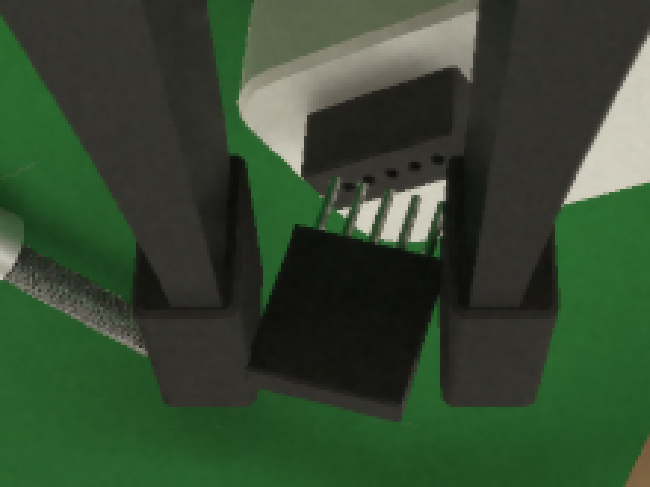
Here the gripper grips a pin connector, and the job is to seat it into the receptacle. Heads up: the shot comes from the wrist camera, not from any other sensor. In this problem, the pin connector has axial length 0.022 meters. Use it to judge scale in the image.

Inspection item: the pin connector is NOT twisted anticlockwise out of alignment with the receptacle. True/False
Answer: True

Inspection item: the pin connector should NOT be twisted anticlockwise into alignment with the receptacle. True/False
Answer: False

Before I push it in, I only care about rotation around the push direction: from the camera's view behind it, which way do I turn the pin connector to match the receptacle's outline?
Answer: Counterclockwise

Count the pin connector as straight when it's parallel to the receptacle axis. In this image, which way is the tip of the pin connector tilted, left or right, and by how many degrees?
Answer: Right, 12 degrees

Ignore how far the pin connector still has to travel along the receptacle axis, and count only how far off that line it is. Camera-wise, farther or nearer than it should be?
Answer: Nearer
